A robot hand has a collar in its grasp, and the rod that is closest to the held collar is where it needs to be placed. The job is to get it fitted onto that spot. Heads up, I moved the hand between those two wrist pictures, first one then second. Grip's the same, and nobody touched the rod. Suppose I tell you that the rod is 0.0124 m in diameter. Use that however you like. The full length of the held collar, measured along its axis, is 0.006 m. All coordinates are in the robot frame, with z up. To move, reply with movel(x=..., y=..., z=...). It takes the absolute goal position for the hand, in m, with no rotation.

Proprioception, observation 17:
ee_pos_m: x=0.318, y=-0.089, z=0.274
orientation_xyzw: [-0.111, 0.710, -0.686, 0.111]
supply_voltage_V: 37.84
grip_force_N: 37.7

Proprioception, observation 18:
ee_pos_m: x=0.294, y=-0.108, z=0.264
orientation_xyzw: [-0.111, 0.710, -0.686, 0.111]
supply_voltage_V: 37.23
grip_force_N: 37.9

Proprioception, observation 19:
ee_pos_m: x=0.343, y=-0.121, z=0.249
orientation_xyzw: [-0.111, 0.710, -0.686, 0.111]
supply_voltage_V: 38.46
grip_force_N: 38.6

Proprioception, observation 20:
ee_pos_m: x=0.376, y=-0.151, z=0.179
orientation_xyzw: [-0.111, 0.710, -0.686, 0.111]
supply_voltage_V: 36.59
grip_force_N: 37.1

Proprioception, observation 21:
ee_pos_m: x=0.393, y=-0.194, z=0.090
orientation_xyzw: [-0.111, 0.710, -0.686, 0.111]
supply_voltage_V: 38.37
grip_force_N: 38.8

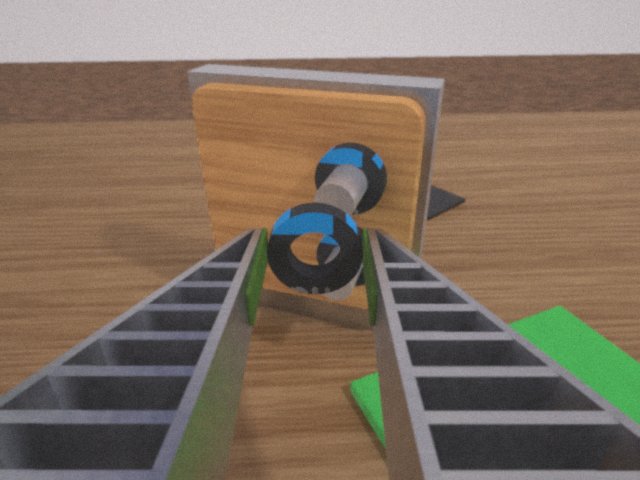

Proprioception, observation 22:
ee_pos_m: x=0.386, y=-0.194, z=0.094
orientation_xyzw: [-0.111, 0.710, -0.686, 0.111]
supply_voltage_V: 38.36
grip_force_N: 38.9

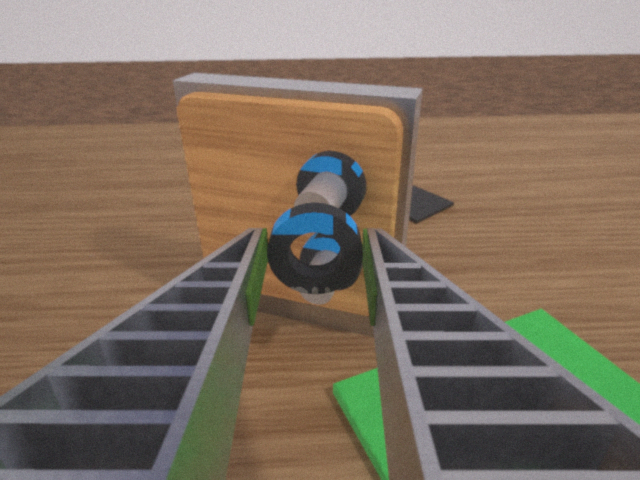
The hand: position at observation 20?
x=0.376, y=-0.151, z=0.179
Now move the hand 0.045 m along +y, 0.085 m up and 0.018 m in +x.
movel(x=0.404, y=-0.149, z=0.179)
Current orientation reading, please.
[-0.111, 0.710, -0.686, 0.111]
